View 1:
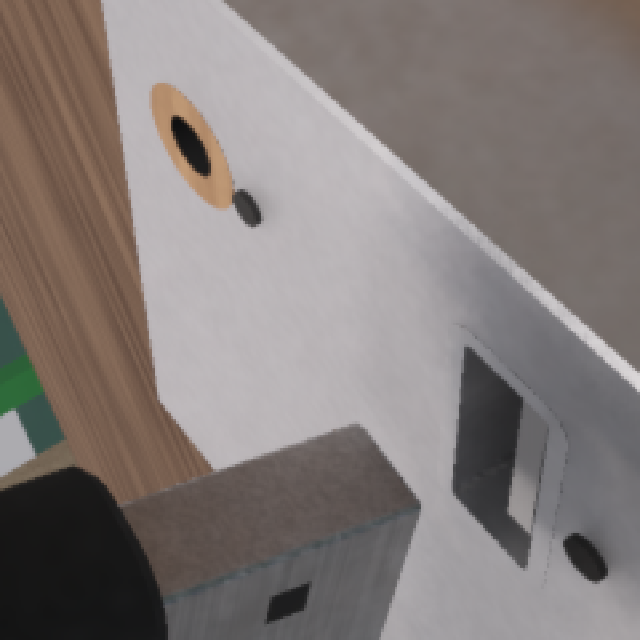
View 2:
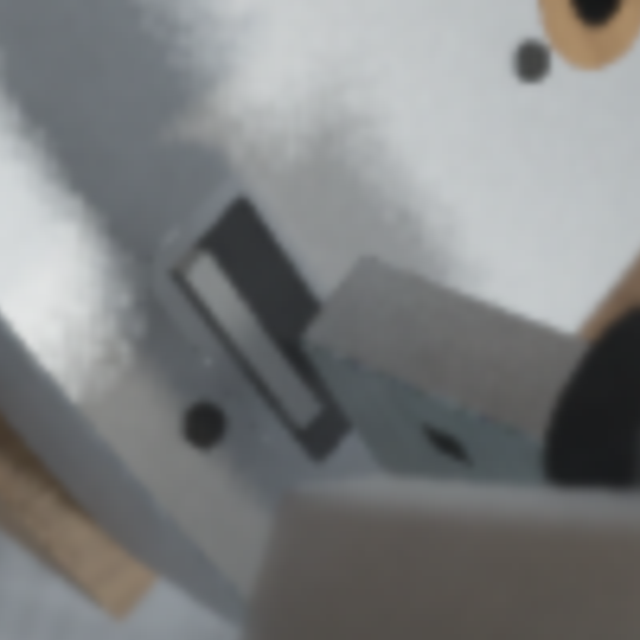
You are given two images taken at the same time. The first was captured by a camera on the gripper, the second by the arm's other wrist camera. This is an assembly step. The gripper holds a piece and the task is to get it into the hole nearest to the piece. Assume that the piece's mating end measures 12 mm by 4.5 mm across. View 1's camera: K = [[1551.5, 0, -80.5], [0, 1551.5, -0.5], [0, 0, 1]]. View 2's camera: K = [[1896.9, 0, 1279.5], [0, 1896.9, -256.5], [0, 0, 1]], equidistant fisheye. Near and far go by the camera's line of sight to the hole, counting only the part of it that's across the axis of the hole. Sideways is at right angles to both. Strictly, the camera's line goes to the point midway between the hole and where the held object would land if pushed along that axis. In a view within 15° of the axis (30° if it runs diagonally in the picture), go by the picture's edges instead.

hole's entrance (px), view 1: (497, 461)
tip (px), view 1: (367, 548)
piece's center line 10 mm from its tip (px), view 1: (156, 627)
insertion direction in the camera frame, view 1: [0.87, -0.43, 0.24]
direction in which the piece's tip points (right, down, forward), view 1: [0.93, -0.22, 0.29]
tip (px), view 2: (383, 387)
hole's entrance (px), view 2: (279, 335)
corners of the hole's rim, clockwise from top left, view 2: (243, 190), (384, 390), (317, 469), (165, 271)
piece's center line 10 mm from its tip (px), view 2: (595, 474)
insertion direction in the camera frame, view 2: [-0.90, -0.06, 0.43]
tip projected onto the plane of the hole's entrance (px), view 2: (278, 337)
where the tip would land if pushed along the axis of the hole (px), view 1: (499, 463)

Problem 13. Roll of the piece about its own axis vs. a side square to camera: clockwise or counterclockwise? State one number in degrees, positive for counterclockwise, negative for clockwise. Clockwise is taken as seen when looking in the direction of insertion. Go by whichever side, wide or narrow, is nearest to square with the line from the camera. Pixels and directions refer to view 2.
-23

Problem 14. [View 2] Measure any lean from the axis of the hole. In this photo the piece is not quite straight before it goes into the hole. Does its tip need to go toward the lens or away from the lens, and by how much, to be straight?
Away from the lens, 13°

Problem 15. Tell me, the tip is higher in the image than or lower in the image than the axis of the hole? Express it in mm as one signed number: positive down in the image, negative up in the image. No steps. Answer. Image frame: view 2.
0

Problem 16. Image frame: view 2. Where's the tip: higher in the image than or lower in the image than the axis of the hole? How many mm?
0 mm
